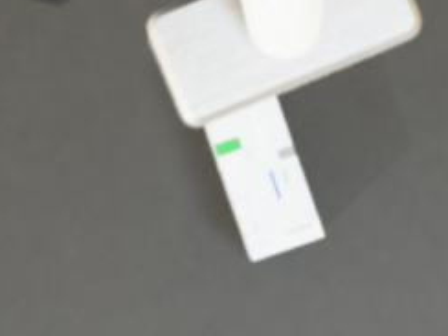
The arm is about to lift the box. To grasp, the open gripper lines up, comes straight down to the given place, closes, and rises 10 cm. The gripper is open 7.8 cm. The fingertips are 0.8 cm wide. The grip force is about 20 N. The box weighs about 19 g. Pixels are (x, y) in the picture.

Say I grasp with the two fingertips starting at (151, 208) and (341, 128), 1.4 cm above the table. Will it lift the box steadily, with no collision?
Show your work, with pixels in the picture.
Way in: clear.
The fingers overlap it by 3.1 cm from their tips.
Width at the pads: 2.6 cm
Once gripped, the pads press on it head-on.
Weight: about 19 g
Center of mass: (257, 168), 0.2 cm horizontally from the middle of where it's gripped
The pads can hold that.
Answer: Yes
